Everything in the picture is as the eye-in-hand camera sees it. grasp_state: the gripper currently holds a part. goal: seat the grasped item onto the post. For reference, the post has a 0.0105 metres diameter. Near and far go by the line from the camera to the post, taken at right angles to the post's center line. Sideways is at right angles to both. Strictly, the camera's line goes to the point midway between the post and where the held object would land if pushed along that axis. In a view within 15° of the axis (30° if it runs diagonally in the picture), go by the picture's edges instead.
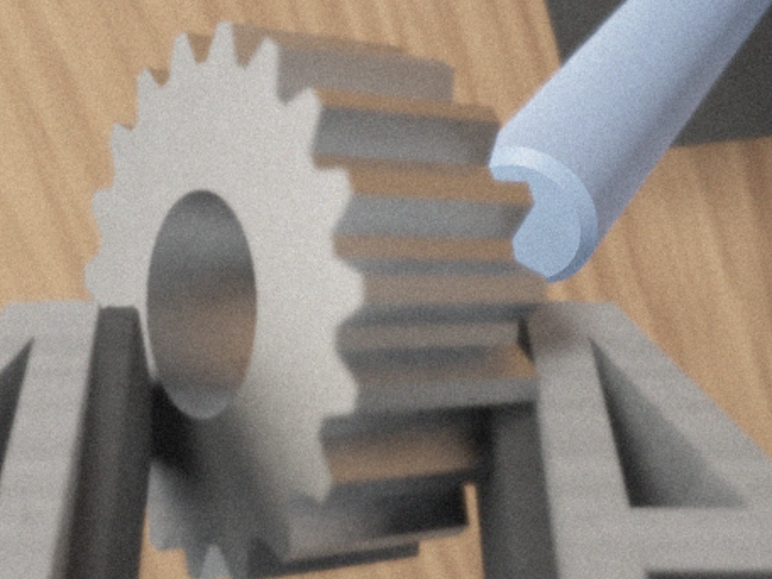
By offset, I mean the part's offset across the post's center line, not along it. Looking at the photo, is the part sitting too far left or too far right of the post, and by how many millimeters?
Too far left, 3.8 mm

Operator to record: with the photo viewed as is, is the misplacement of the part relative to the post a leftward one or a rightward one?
Leftward

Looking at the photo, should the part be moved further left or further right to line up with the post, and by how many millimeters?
Further right, 3.8 mm

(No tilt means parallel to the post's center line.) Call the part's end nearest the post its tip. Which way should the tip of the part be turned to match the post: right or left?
Left

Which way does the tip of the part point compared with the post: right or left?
Right

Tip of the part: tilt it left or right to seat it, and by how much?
Left by 36°

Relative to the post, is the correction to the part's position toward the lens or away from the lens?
Away from the lens
